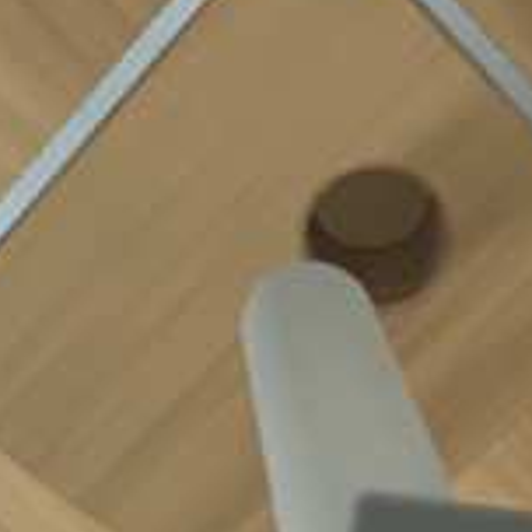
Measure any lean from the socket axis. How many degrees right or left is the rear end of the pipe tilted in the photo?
6.6° right.
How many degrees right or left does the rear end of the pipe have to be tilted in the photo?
6.6° left.
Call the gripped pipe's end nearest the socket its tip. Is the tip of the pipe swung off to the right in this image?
No.
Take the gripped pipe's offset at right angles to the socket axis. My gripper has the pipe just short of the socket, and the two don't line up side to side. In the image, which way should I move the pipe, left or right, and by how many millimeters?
Right, 8.1 mm
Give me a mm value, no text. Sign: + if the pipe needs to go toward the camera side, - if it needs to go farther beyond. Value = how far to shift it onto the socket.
5.8
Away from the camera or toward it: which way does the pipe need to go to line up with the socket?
toward
